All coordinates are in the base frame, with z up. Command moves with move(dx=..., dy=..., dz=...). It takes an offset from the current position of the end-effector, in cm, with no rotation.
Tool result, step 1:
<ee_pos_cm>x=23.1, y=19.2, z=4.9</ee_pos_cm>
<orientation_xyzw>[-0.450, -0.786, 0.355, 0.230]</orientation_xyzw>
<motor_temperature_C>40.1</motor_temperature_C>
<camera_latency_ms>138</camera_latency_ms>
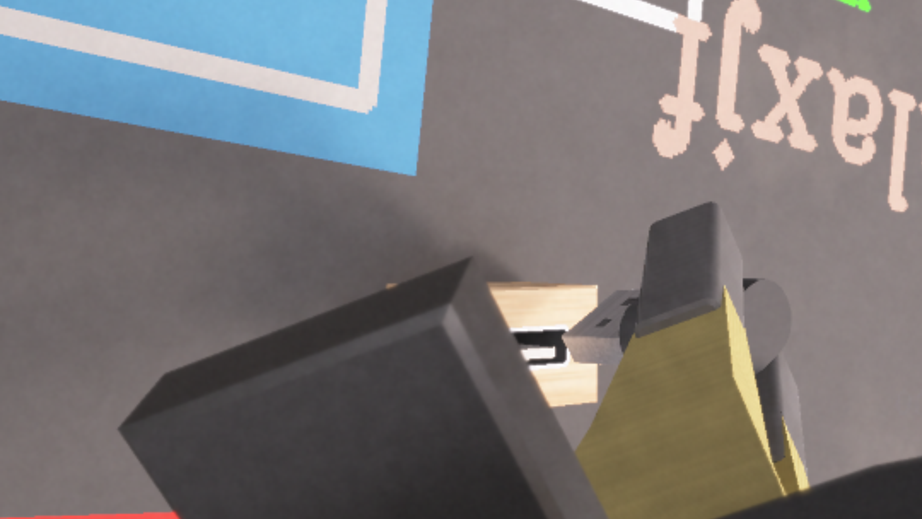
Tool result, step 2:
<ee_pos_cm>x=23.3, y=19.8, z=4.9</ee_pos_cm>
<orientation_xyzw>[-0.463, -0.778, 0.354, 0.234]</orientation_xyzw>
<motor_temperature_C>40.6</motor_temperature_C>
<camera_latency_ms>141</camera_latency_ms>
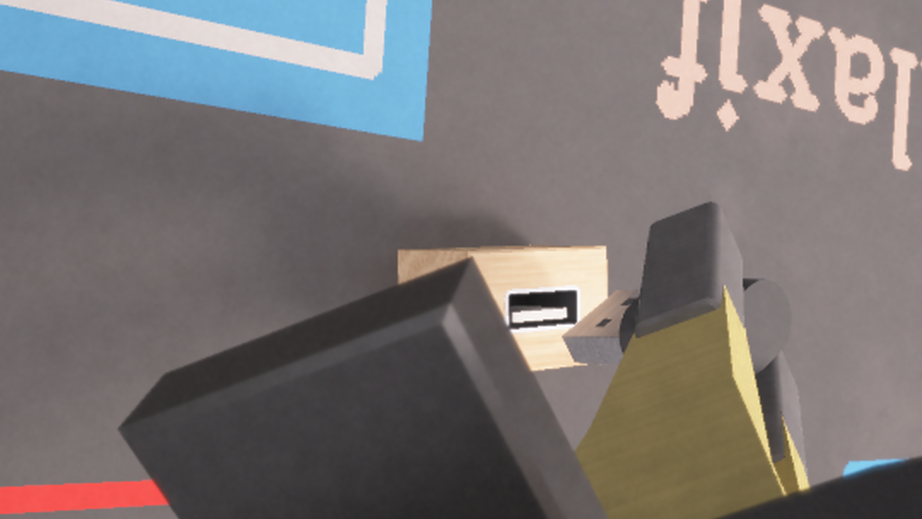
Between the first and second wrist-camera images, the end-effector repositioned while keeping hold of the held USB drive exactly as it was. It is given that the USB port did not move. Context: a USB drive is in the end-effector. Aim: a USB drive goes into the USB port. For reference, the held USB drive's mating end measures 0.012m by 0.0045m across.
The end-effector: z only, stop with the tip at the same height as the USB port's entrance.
move(dx=0.0, dy=0.0, dz=-1.0)

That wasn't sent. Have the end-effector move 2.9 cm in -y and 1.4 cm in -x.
move(dx=-1.4, dy=-2.9, dz=0.0)

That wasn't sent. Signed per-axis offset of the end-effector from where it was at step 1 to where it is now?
x=0.2, y=0.6, z=0.0
